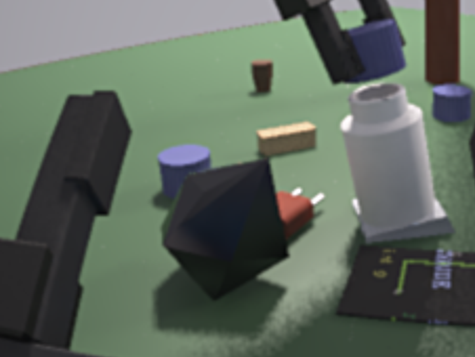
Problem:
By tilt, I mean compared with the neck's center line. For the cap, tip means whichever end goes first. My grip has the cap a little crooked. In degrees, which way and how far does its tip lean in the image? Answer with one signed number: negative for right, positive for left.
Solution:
-3.9°

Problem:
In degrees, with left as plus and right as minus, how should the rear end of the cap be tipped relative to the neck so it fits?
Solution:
-3.9°

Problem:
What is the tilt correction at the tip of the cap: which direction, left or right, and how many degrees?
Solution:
Left, 3.9°

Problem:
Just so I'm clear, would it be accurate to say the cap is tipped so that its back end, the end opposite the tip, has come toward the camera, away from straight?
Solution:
No

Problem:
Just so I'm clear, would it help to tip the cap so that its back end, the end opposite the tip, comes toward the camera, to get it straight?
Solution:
Yes

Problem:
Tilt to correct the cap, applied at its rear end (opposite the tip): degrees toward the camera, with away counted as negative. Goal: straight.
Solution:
3.8°
